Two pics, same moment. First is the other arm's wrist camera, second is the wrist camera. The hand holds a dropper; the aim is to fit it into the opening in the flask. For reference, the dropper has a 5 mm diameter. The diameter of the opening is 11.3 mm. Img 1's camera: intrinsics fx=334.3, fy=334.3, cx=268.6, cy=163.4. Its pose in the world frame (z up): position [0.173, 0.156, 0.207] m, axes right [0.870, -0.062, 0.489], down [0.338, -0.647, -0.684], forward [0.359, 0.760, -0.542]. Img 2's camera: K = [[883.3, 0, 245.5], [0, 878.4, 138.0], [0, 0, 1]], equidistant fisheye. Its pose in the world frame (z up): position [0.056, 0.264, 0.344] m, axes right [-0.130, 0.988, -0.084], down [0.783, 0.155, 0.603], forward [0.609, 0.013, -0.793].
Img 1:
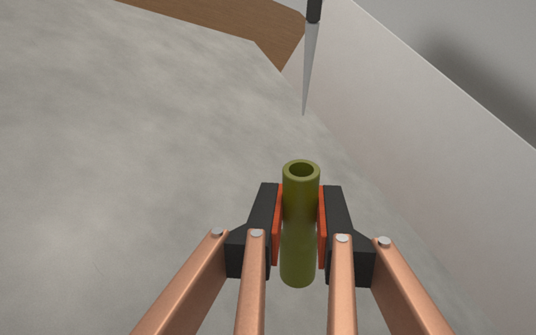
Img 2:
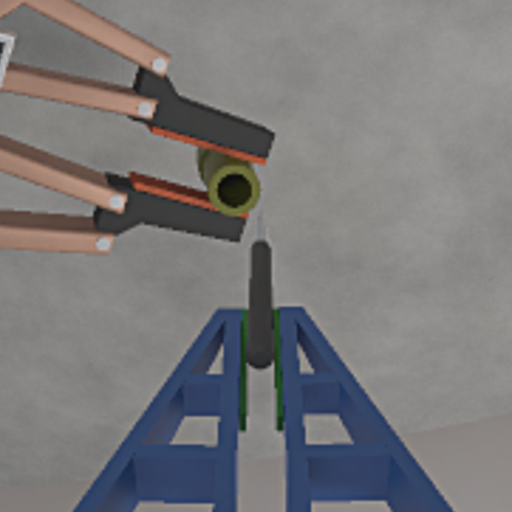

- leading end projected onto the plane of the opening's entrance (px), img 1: [301, 161]
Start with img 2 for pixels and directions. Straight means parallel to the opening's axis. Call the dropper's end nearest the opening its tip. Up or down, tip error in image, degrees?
Up 2°
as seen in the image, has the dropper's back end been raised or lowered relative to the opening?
it's been lowered.
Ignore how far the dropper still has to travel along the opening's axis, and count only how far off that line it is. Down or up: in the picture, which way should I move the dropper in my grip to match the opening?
up
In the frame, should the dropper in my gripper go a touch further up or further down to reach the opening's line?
up
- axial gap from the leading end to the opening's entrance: 23.6 mm
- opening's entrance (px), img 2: [234, 190]
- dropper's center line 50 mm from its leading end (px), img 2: [260, 263]
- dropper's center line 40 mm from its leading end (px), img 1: [313, 15]
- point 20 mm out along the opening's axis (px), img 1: [302, 130]
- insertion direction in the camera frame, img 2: [-0.08, -0.14, 0.99]
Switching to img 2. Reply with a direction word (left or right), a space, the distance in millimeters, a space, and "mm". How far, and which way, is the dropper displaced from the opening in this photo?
right 6.1 mm
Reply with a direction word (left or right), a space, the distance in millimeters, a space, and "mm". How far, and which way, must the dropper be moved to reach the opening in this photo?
left 6.1 mm
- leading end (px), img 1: [302, 115]
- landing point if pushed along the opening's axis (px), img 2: [253, 195]
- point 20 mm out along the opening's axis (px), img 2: [239, 203]
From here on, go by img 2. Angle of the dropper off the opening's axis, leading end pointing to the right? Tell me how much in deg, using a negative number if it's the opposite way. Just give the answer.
6
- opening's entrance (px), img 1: [301, 169]
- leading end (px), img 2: [261, 211]
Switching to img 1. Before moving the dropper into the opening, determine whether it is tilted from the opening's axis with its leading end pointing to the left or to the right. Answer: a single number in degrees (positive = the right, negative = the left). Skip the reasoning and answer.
-3
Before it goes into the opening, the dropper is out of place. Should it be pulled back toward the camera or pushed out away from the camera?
Pulled back
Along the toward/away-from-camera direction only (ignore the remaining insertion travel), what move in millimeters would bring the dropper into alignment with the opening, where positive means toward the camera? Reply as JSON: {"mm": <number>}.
{"mm": 6.4}
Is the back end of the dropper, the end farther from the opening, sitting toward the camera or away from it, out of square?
Toward the camera
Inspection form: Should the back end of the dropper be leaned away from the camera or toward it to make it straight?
The back end should be leaned 5° away from the camera.
